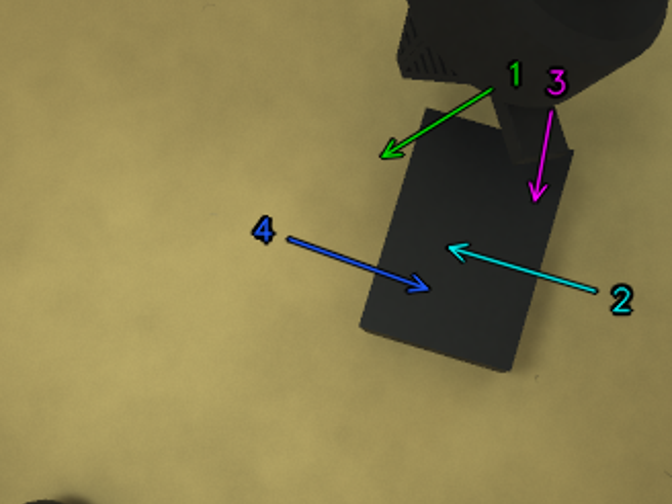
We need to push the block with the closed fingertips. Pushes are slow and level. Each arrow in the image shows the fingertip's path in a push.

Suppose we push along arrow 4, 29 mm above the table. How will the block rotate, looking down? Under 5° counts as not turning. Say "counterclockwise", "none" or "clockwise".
counterclockwise
